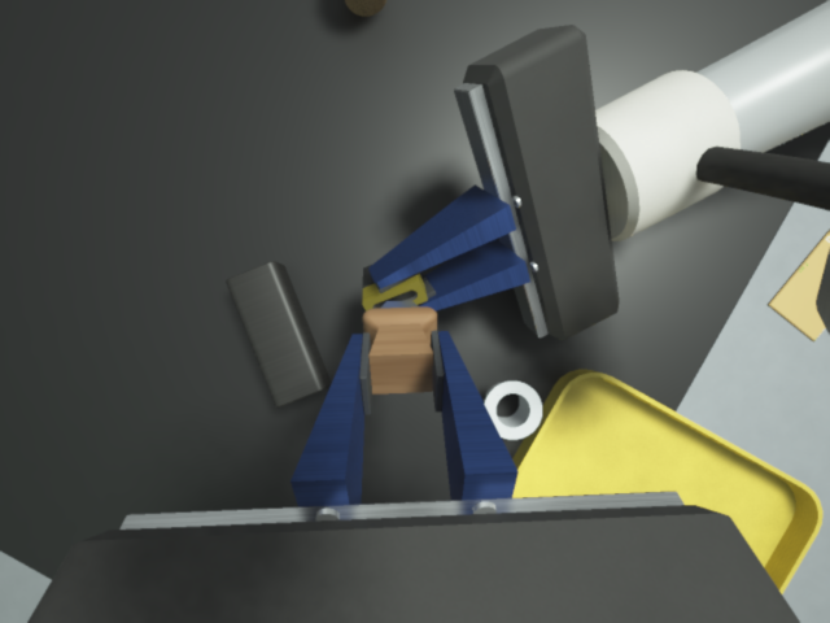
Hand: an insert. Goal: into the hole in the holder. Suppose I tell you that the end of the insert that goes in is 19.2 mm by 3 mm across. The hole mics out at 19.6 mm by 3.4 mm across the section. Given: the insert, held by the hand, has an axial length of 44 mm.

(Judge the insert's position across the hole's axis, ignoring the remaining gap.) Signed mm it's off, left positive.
-1.9 mm
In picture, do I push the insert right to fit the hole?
No
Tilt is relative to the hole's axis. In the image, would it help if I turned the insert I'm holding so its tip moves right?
No
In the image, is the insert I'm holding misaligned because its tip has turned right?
Yes
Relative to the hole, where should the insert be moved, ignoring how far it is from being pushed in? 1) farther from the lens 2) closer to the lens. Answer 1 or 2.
1
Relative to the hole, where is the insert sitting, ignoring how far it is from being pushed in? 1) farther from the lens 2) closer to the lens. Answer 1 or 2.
2
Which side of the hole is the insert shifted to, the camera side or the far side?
The camera side, 3.5 mm.
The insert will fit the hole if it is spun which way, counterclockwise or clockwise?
counterclockwise
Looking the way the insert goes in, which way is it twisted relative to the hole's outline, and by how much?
Clockwise, 21°
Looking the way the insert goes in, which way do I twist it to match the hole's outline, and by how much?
Counterclockwise, 21°
